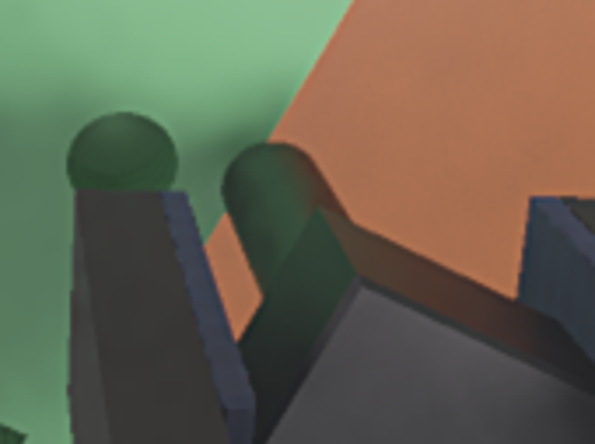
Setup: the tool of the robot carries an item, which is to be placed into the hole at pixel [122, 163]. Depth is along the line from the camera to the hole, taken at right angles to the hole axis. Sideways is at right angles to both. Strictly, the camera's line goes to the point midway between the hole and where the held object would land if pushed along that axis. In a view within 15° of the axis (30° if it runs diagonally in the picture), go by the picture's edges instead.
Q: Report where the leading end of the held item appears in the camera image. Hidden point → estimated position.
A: (271, 188)
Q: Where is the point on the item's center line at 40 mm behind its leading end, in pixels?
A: (393, 426)
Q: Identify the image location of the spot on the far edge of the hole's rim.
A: (139, 211)
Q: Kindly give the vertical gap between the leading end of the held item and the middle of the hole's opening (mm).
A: 5 mm
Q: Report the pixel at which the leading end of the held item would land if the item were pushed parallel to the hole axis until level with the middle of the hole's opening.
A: (260, 165)
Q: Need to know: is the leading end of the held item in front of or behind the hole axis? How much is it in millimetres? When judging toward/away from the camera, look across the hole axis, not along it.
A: Behind, 5 mm
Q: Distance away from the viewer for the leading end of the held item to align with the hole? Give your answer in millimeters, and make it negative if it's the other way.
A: -5
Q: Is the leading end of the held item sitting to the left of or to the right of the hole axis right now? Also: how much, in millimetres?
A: Right, 14 mm
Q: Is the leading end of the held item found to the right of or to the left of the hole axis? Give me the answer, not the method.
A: Right
